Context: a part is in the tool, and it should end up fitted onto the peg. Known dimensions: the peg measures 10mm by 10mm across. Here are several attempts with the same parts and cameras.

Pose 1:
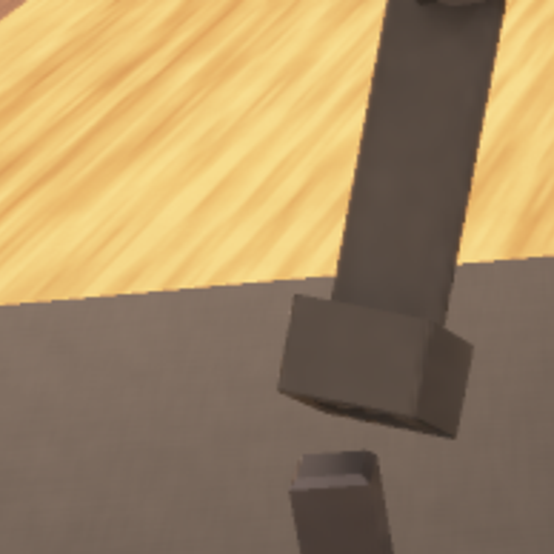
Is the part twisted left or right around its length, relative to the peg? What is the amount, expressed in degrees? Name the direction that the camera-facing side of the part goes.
15° left
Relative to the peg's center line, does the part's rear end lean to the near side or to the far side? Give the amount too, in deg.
25° to the far side

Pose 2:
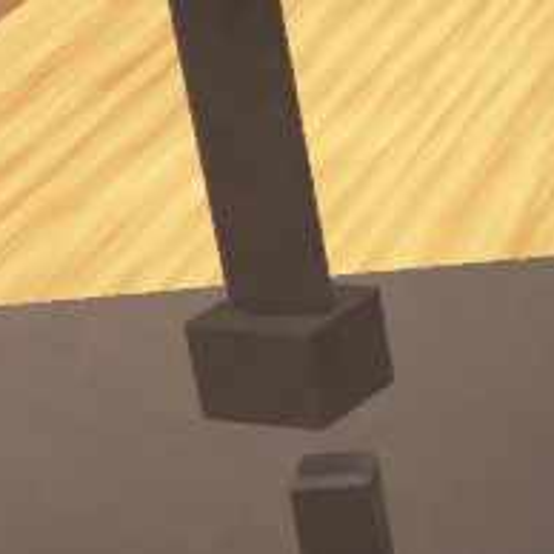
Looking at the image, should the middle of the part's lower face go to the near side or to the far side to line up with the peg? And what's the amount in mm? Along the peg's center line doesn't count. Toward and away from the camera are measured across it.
5 mm to the near side
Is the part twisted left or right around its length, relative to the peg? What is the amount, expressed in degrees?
25° left

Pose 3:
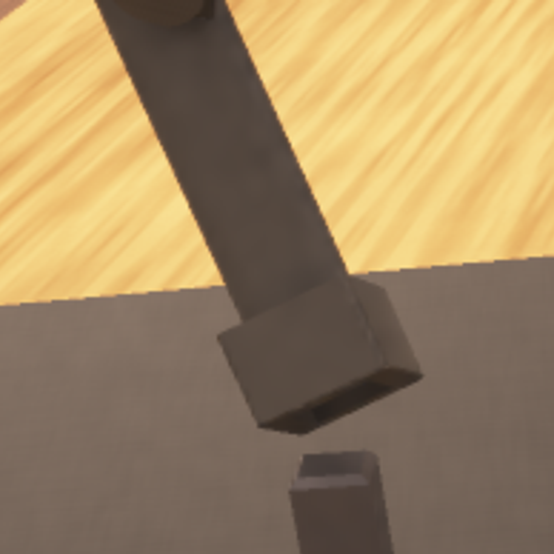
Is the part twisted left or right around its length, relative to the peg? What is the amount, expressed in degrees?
3° left
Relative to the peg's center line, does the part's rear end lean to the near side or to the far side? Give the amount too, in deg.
30° to the far side

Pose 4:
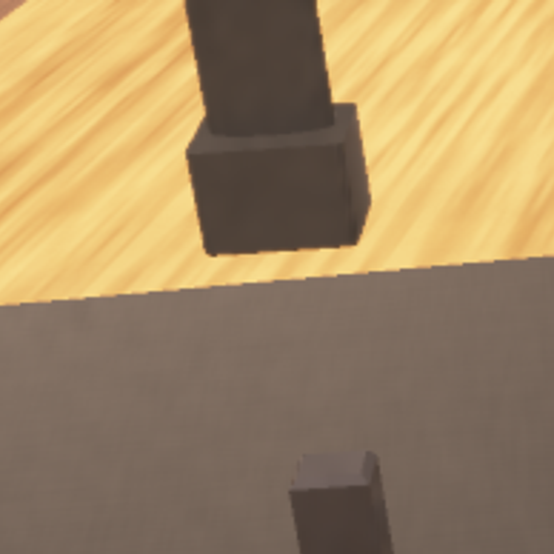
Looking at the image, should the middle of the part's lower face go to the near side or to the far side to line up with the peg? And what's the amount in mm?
0 mm
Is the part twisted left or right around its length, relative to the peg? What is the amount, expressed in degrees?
0°
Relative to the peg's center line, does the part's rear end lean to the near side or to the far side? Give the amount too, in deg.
0°

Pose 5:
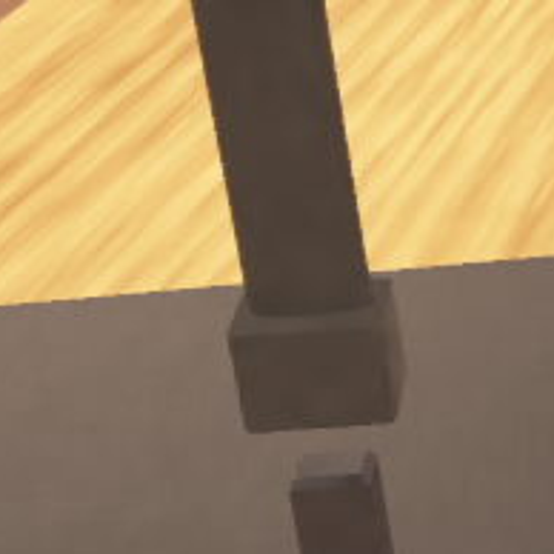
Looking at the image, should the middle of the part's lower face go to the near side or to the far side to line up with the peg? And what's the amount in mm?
5 mm to the far side
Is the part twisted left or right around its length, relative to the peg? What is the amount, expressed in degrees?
0°
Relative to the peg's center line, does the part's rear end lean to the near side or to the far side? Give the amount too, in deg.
0°
